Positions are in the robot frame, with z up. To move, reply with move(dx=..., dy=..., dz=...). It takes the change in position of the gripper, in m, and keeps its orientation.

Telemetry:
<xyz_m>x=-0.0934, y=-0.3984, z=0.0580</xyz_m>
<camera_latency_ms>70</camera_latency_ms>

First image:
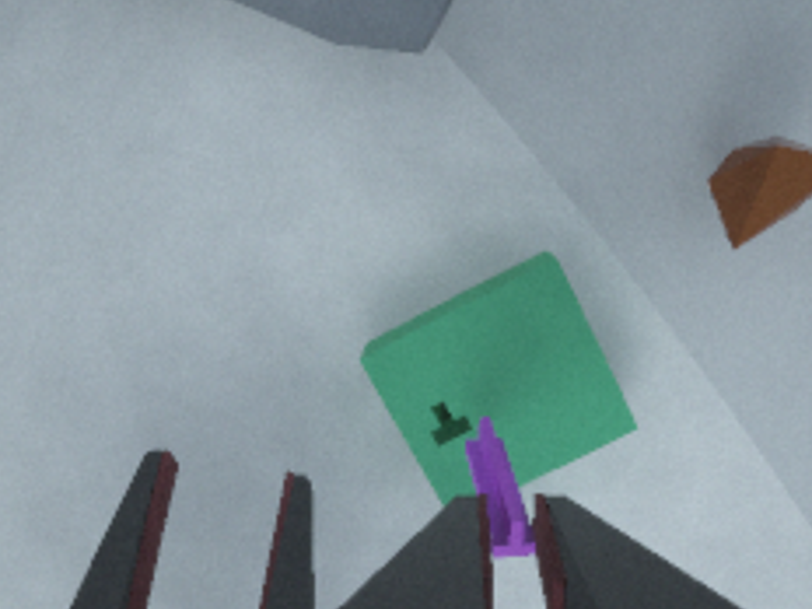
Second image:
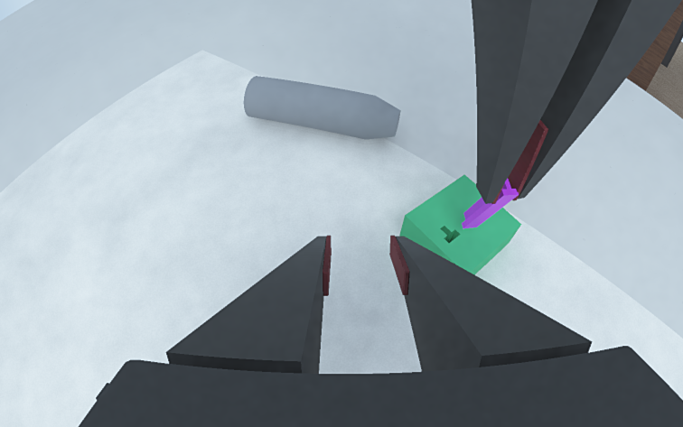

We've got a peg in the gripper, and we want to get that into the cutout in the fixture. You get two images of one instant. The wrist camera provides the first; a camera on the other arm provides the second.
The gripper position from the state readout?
x=-0.0934, y=-0.3984, z=0.0580
